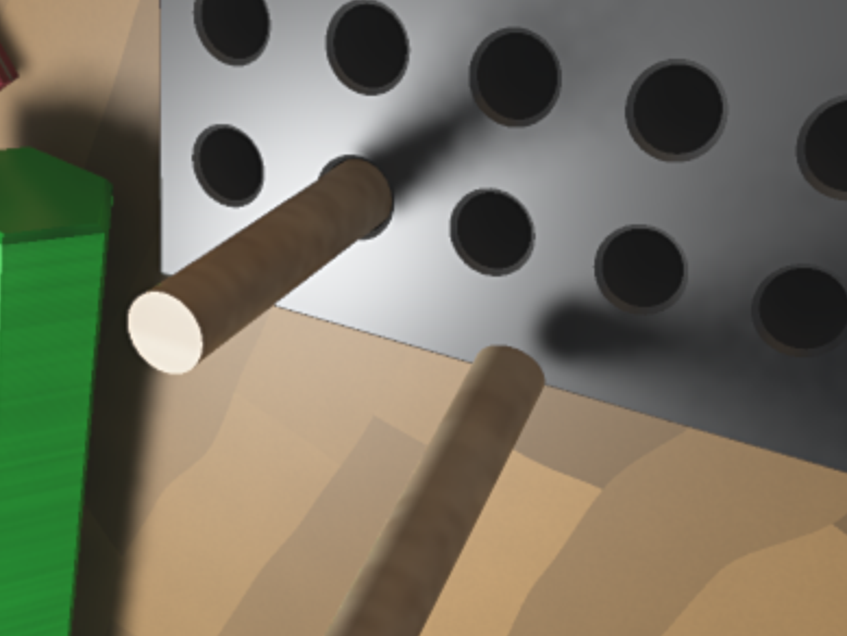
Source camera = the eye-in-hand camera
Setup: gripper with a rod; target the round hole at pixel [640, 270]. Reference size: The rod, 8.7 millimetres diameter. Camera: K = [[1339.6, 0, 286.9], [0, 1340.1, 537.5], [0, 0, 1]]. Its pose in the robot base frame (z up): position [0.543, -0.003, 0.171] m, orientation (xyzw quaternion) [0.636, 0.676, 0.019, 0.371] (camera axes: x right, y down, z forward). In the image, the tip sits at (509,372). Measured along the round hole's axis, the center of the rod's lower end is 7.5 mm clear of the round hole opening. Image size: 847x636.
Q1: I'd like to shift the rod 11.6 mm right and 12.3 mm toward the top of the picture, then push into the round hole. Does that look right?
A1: No. Swing the rod's tail end 20° toward the top of the picture, pivoting on its tip. Then make that move, and slide it straight in.
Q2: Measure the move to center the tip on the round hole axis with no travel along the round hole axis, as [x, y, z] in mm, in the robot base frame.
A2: [-11.2, 12.7, 0.0]
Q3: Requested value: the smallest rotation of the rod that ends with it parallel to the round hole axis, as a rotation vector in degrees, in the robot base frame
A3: [-1, -20, 0]
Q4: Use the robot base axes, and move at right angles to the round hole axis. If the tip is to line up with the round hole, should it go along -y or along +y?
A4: +y
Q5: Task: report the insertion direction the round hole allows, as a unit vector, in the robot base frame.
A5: [0.00, 0.00, -1.00]
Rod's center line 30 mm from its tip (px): (408,566)
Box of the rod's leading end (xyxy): [475, 344, 544, 399]
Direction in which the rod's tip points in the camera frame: [0.44, -0.75, 0.49]
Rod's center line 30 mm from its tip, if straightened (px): (403,493)
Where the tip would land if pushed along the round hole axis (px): (531,347)
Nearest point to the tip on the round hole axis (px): (620,294)
